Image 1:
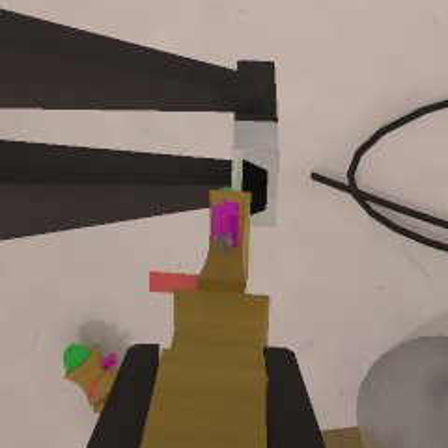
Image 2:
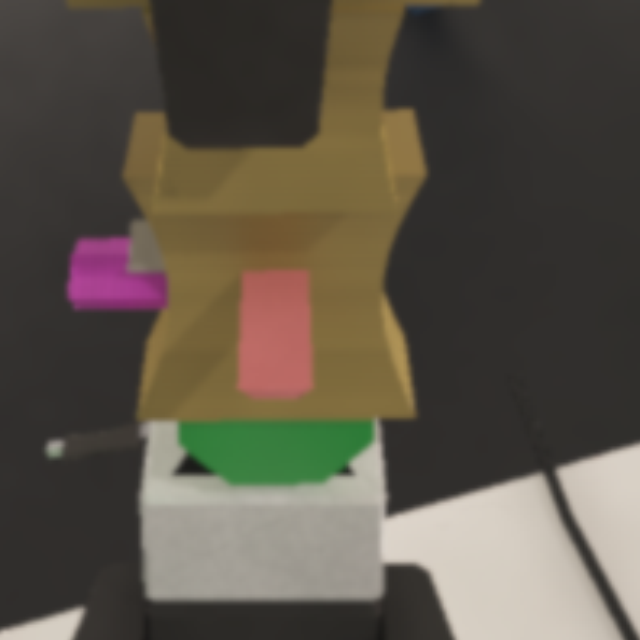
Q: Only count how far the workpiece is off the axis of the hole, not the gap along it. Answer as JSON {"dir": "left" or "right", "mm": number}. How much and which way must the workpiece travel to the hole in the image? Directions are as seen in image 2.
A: {"dir": "left", "mm": 1.0}

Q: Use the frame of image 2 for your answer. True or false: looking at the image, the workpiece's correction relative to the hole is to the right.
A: False

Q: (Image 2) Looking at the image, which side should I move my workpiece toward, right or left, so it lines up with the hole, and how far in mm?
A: Left, 1.0 mm

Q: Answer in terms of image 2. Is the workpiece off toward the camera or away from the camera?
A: toward the camera

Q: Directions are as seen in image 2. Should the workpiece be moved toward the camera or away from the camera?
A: away from the camera

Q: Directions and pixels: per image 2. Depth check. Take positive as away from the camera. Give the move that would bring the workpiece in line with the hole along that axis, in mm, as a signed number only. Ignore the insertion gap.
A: +4.3

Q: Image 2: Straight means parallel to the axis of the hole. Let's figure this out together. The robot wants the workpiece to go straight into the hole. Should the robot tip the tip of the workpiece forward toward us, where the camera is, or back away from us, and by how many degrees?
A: Forward toward us, 2 degrees.

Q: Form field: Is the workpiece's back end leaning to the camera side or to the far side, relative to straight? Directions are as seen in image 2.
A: The back end leans 2° to the camera side.
